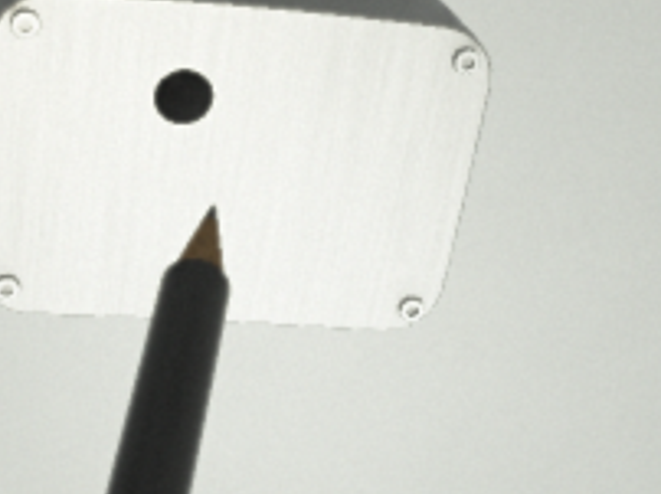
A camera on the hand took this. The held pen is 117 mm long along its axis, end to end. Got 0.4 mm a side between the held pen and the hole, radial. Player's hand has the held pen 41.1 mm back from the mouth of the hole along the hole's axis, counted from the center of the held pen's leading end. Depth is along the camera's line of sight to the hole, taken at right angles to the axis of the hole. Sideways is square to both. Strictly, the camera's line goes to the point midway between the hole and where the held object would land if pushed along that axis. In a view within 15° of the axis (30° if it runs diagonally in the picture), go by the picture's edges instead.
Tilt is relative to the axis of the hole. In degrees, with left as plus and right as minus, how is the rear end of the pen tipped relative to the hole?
+17°

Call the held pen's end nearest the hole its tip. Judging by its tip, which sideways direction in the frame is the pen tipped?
Right

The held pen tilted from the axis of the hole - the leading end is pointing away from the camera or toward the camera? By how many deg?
Toward, 1°

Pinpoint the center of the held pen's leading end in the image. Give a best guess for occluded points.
x=213, y=207

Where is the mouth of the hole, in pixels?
x=183, y=97

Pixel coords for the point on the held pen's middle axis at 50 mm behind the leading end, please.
x=156, y=456

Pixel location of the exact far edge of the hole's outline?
x=193, y=122

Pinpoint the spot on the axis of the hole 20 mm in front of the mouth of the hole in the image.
x=202, y=146

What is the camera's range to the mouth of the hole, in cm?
23.6 cm
